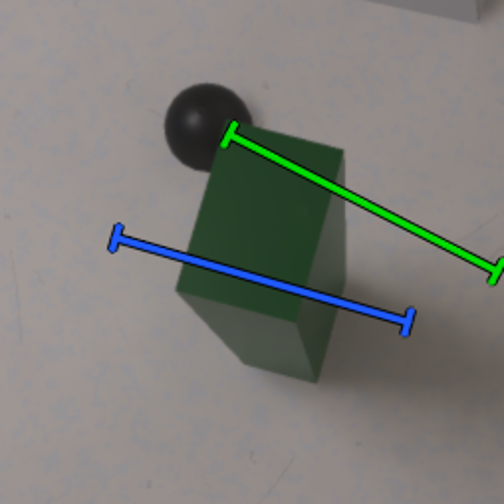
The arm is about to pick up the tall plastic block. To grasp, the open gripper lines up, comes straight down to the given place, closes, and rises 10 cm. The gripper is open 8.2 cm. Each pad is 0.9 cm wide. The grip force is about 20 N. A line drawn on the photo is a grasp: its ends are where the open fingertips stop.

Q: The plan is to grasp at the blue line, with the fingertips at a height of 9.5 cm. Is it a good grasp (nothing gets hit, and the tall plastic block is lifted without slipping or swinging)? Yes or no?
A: Yes
